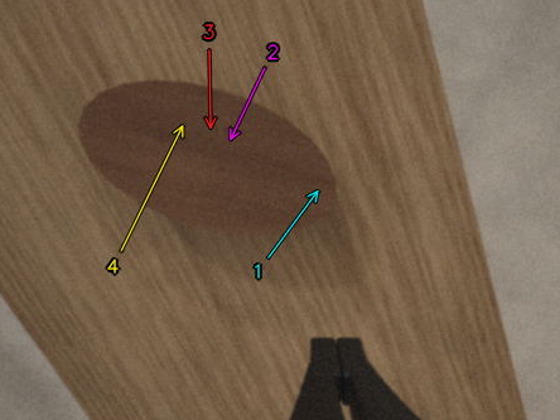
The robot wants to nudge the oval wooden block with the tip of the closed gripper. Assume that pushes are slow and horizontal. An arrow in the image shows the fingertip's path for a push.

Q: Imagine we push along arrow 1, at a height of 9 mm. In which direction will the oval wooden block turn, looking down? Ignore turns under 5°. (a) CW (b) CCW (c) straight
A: b
